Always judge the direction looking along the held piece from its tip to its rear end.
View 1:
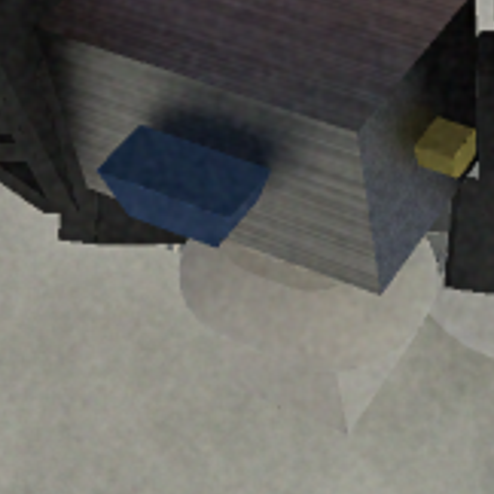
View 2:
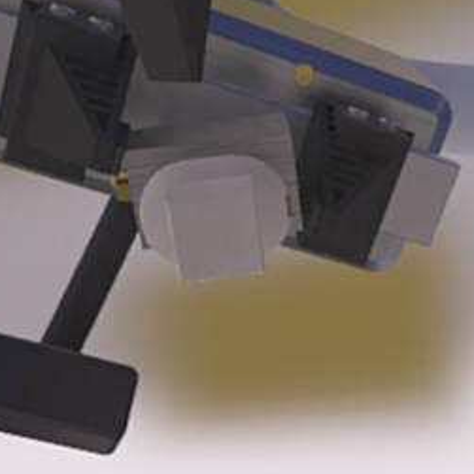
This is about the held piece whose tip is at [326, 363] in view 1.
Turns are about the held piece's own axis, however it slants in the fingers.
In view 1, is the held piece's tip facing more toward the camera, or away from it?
away

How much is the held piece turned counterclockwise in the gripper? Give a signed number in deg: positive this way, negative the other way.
25
